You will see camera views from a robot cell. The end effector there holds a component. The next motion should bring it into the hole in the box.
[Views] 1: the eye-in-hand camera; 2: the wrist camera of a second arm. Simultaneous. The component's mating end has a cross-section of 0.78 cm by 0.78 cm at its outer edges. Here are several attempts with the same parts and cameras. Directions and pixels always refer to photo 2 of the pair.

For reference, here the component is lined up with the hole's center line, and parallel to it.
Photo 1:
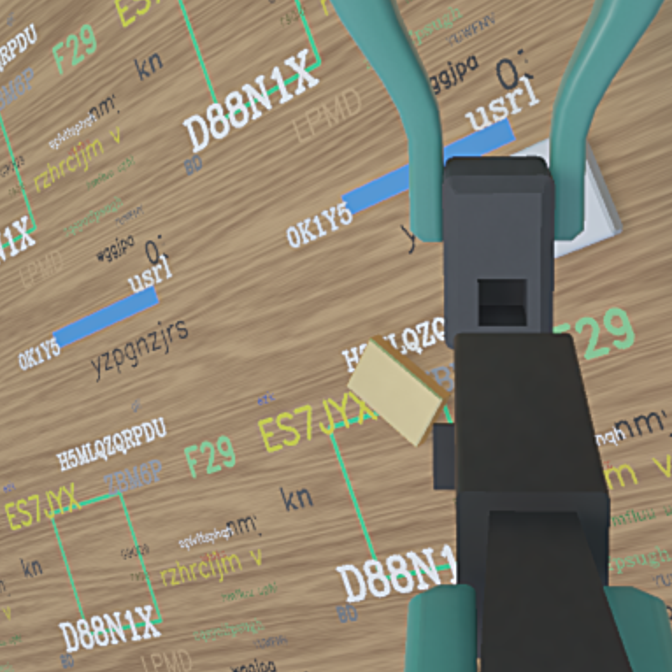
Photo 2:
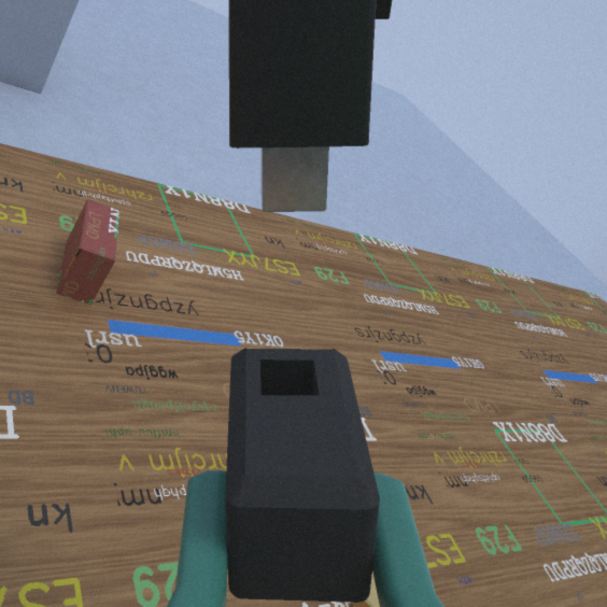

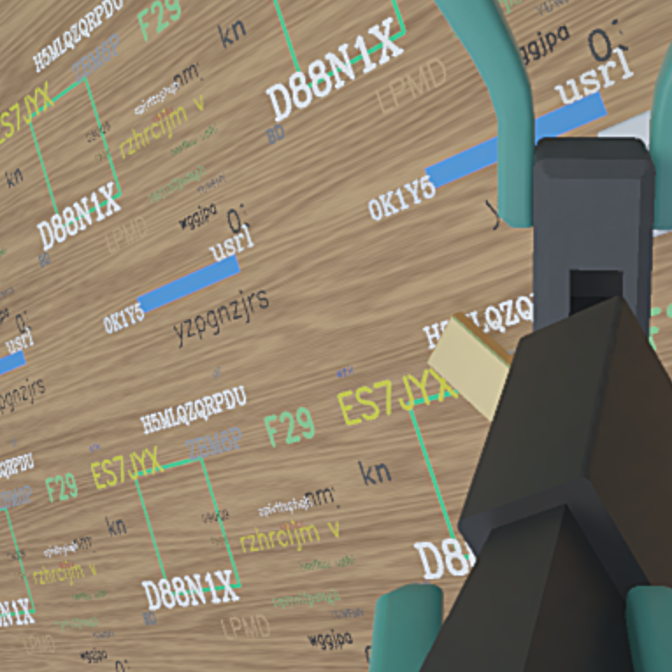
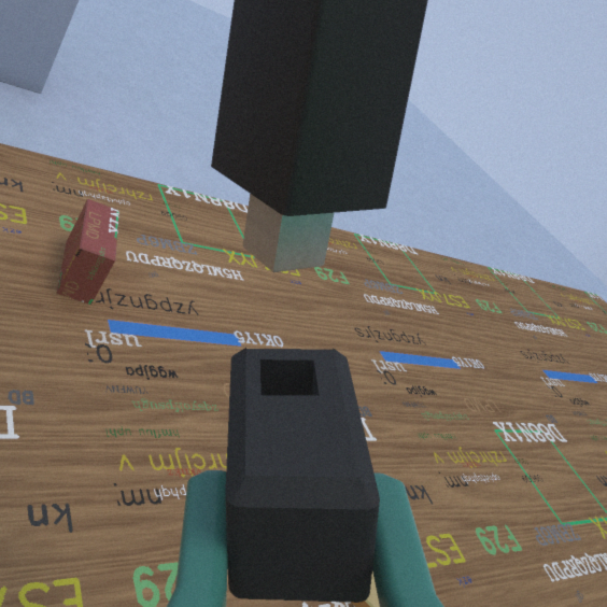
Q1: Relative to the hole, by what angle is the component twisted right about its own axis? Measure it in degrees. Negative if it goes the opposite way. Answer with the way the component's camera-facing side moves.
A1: +30
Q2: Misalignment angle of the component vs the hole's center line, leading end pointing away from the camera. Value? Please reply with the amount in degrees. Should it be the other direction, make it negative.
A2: -4
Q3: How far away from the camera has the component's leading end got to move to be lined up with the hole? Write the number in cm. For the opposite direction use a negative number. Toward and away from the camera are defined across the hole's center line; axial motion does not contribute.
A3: +0.1
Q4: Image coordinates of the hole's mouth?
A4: (288, 376)
